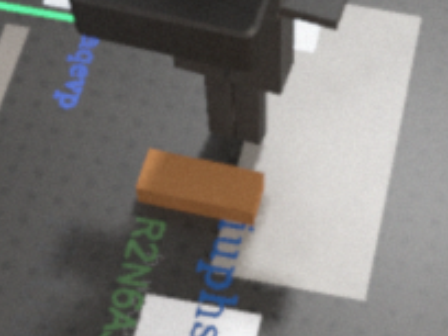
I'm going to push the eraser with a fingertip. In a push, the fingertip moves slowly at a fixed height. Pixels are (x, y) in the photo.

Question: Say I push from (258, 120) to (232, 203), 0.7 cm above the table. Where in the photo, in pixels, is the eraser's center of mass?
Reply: (201, 187)

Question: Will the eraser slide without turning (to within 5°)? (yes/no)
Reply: no
